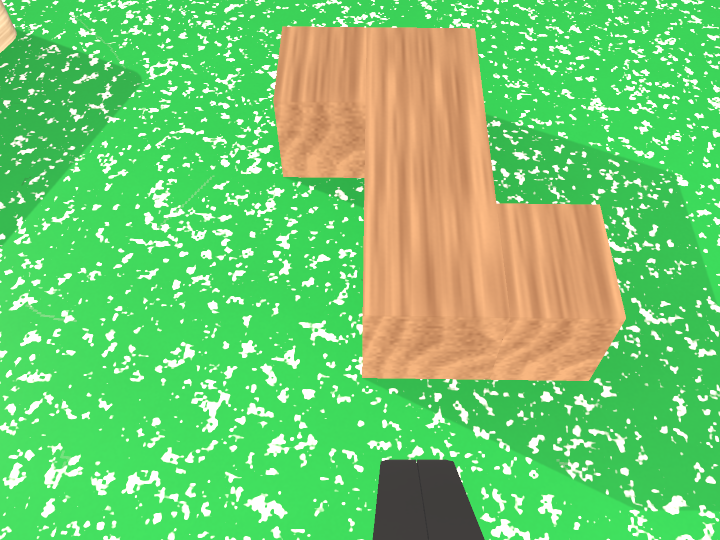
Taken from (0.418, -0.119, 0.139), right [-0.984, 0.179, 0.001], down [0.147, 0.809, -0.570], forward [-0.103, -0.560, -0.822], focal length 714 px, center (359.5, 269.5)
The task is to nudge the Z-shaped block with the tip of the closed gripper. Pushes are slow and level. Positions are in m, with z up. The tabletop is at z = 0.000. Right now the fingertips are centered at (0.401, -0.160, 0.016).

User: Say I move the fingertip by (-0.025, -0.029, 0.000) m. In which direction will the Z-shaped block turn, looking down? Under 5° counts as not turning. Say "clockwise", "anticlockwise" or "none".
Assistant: anticlockwise

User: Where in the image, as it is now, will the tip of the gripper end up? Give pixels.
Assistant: (505, 308)

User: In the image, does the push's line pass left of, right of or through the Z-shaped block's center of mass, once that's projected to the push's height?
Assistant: Right of it

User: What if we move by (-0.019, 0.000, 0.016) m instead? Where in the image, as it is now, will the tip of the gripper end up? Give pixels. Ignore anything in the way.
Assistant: (537, 412)
